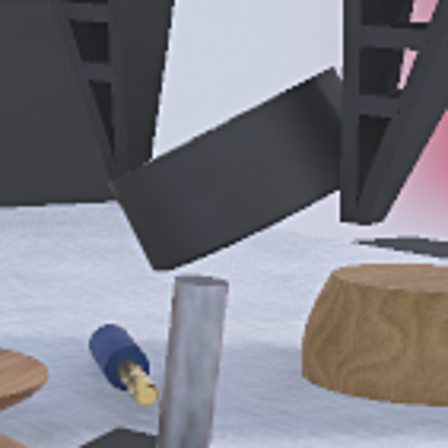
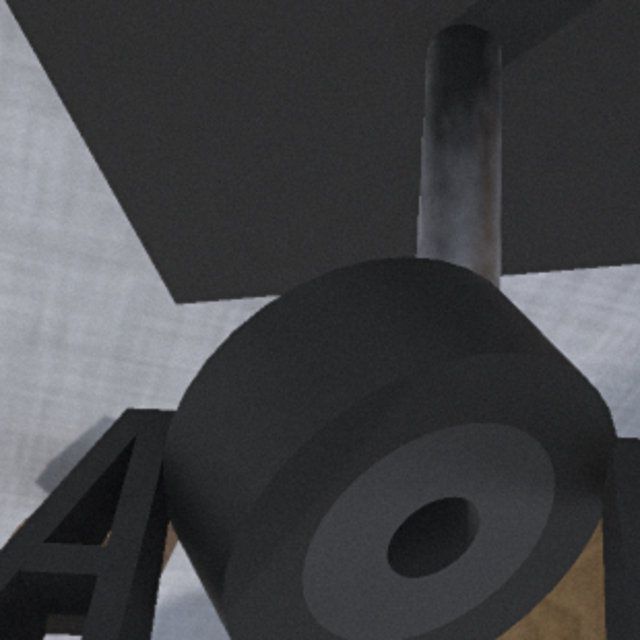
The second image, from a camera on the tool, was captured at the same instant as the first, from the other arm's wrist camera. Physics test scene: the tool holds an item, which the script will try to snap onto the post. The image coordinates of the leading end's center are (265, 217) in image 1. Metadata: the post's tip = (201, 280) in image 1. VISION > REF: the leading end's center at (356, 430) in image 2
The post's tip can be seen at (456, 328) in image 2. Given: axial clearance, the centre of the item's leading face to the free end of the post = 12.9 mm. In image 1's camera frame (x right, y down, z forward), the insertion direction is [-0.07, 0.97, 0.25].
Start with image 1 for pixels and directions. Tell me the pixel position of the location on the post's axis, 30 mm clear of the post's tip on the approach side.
(220, 111)
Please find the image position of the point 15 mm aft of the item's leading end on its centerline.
(226, 140)
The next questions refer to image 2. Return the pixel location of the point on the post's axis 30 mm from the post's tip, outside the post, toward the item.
(450, 571)
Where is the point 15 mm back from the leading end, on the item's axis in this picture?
(421, 520)
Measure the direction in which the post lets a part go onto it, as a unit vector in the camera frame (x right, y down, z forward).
[0.00, -0.84, 0.54]
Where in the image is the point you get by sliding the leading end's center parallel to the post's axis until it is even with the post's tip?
(363, 333)
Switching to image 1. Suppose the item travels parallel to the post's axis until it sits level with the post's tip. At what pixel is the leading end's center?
(256, 290)
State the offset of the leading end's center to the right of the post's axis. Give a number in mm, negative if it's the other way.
9.7
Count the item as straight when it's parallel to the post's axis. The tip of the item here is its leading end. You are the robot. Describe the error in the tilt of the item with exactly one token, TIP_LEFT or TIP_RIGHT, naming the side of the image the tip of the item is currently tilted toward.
TIP_RIGHT
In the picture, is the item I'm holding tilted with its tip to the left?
No
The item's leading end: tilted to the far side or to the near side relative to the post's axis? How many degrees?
near side, 3.4 deg
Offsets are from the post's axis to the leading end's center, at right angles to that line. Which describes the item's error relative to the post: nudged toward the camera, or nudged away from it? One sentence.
It's nudged toward the camera.
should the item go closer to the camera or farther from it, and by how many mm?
farther from the camera, 4.0 mm
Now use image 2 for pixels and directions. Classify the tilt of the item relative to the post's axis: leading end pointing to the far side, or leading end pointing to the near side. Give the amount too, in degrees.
far side, 17.1 deg
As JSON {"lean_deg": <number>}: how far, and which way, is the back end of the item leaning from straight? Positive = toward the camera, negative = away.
{"lean_deg": 17.1}
